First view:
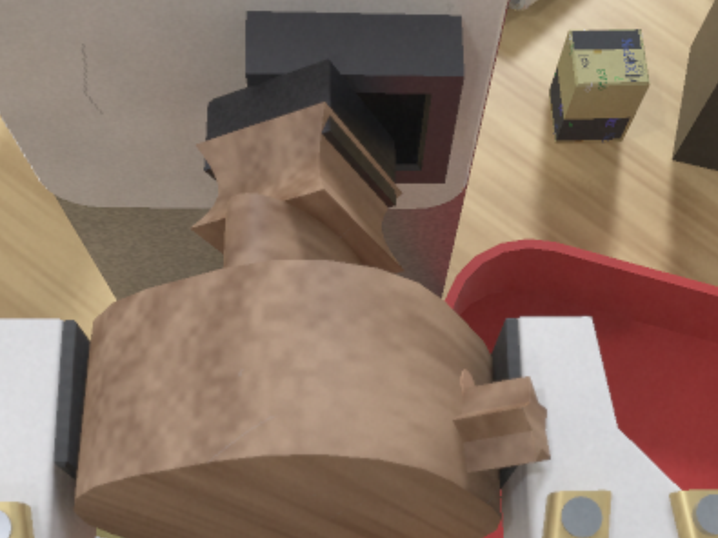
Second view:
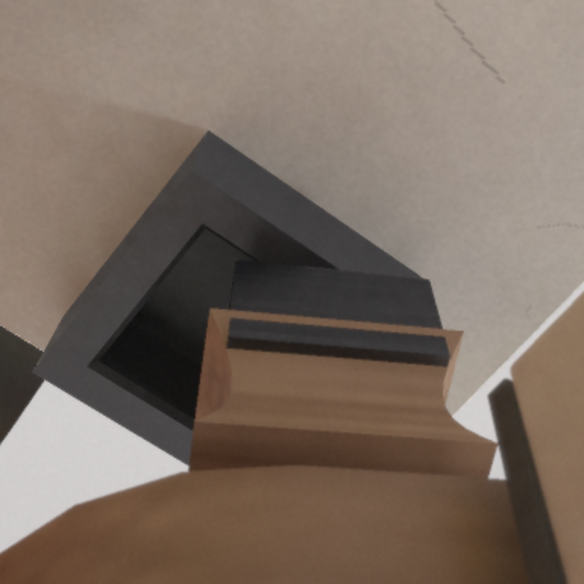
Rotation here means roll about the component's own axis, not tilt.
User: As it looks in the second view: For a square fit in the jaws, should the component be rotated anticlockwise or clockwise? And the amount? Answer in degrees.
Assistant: 28 degrees clockwise
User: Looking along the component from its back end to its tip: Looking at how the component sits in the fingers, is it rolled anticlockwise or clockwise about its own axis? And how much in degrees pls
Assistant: 28 degrees anticlockwise
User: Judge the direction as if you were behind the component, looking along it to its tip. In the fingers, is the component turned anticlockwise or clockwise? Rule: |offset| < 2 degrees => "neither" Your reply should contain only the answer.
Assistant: Anticlockwise
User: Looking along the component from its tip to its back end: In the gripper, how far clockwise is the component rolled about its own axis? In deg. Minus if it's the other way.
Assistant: +28
